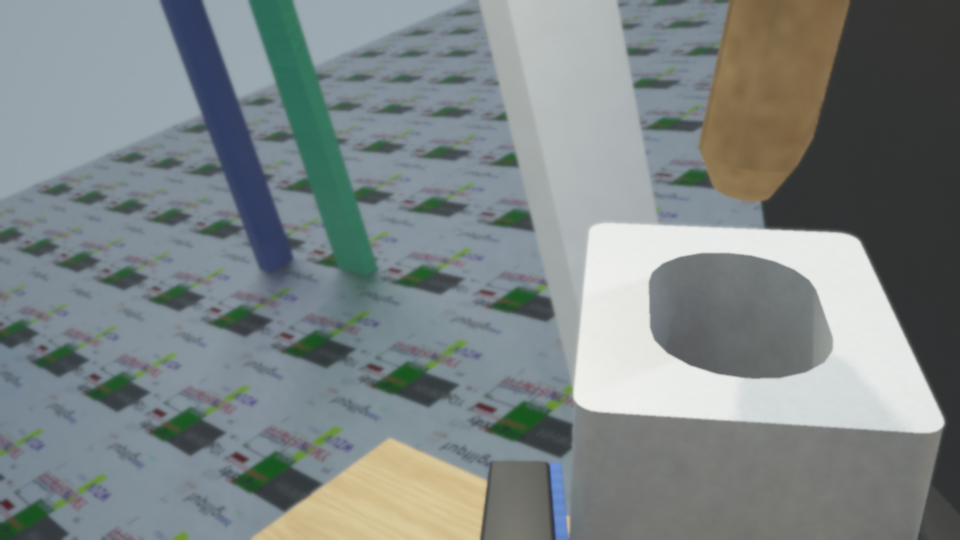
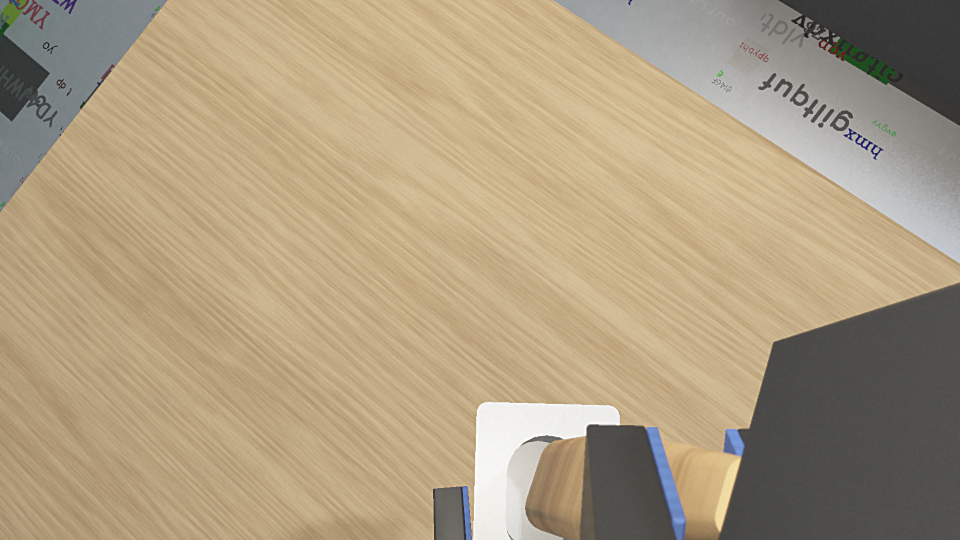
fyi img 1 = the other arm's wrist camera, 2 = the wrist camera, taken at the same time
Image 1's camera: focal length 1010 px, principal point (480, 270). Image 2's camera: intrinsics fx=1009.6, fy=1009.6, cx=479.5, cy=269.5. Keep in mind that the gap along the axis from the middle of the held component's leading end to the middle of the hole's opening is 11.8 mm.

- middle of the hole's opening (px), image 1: (735, 308)
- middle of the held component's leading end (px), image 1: (747, 180)
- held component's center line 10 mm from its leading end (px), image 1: (773, 74)
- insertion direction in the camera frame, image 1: [0.01, 0.90, 0.45]
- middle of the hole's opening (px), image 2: (546, 498)
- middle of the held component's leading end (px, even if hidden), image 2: (551, 485)
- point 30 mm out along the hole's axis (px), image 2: (557, 501)
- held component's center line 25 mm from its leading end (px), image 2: (578, 487)
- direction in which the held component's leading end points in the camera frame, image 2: [-0.11, 0.19, 0.97]
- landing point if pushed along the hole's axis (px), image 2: (547, 484)
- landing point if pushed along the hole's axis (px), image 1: (734, 295)
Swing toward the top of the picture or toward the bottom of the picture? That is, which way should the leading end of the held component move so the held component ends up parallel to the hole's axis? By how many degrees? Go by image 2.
0°
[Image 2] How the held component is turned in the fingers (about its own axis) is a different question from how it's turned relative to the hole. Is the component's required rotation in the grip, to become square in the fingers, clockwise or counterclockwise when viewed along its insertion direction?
Counterclockwise
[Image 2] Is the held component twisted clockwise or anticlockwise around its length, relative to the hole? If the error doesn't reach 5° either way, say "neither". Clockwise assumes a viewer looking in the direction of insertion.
clockwise
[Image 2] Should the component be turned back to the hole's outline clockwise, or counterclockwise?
counterclockwise
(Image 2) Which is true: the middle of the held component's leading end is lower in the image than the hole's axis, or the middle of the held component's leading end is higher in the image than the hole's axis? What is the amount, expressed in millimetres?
3 mm higher
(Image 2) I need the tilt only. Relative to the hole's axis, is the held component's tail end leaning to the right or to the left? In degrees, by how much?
7° right
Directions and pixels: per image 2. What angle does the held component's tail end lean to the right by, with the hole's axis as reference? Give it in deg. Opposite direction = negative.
7
